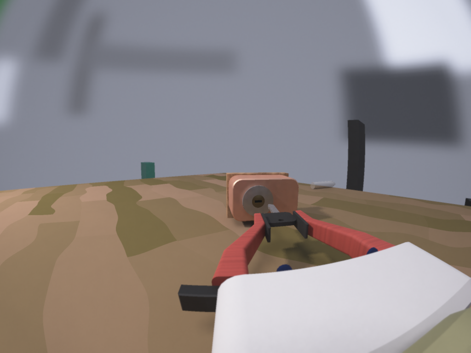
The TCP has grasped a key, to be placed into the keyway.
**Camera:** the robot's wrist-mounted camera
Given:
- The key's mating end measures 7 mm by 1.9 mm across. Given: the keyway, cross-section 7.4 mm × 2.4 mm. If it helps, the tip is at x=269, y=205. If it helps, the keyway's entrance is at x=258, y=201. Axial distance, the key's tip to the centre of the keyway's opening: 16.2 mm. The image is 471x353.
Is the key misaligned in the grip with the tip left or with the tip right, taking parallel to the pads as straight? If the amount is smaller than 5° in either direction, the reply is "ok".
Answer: ok

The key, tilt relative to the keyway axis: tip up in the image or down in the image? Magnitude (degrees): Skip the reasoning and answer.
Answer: 0°

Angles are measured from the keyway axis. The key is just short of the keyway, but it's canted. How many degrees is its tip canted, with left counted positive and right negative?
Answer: -7°

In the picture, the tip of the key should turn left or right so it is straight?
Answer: left

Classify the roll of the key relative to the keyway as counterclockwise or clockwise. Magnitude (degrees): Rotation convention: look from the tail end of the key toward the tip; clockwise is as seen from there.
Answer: Hard to tell from this view: probably between 24° clockwise and 10° counterclockwise. A closer look or another angle would help.

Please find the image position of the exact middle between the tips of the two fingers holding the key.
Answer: x=278, y=218

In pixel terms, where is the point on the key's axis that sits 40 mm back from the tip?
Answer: x=279, y=219

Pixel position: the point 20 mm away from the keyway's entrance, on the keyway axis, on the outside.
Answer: x=263, y=206

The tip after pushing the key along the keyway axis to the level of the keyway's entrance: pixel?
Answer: x=264, y=200

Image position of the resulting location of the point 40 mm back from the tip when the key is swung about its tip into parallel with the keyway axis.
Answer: x=285, y=219
